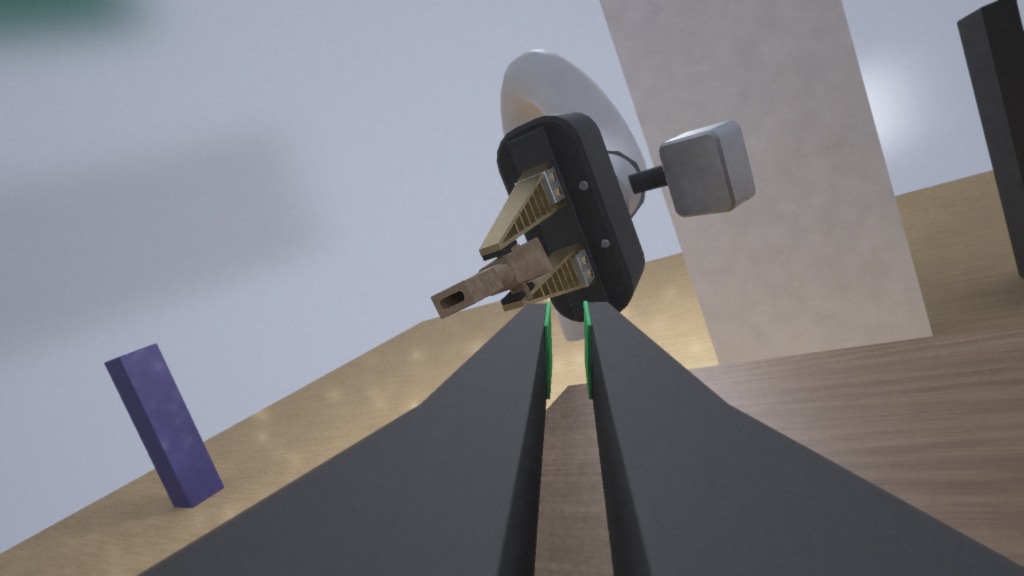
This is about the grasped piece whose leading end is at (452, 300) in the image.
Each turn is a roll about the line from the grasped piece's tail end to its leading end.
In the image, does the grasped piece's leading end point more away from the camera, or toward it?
toward

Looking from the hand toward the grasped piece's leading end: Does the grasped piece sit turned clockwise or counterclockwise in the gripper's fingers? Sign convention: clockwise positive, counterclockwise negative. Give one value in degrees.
7

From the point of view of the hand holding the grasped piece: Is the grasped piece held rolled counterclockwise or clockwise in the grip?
clockwise
